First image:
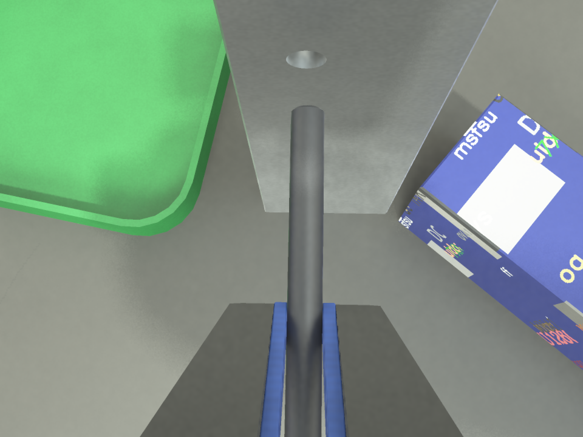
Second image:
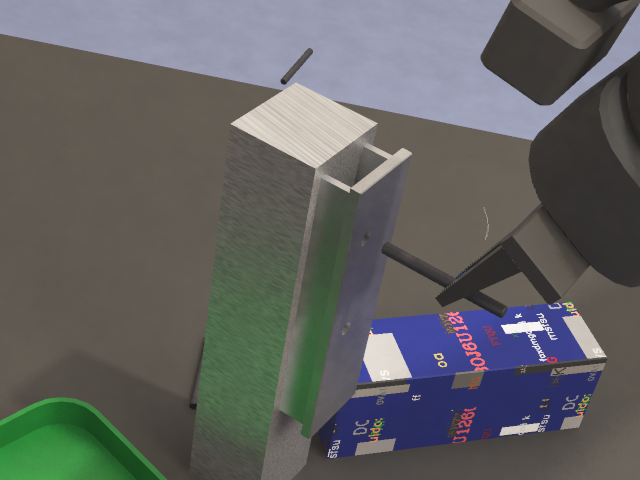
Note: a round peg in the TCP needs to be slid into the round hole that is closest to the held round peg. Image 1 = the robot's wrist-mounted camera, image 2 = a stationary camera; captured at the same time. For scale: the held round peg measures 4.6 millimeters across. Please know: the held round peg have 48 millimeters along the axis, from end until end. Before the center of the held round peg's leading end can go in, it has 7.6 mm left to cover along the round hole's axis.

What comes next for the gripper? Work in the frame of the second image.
It's lined up and straight, so push it straight in.
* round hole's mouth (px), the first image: [306, 59]
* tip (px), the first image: [307, 110]
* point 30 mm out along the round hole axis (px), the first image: [303, 271]
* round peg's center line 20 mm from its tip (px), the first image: [305, 253]
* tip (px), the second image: [384, 247]
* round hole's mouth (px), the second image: [365, 238]
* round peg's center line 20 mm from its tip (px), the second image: [432, 273]
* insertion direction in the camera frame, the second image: [-0.81, -0.45, 0.37]
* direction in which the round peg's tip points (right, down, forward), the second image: [-0.81, -0.45, 0.37]
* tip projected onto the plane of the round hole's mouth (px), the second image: [366, 237]
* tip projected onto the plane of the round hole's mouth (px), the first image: [308, 59]
